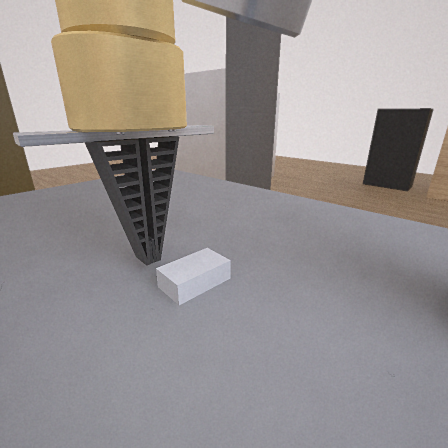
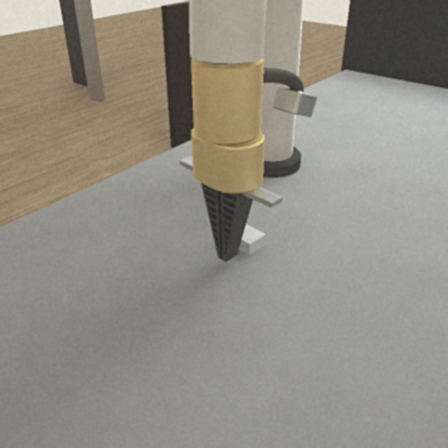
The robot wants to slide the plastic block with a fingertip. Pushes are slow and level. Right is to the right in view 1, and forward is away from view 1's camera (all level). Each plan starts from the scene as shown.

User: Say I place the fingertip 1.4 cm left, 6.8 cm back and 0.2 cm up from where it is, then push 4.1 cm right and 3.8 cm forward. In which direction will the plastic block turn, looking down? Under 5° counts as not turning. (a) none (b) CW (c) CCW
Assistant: a

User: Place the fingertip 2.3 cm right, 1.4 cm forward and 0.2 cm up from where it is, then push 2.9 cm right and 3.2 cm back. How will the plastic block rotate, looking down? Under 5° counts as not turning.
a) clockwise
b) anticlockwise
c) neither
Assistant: a

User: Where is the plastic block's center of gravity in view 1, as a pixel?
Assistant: (194, 273)
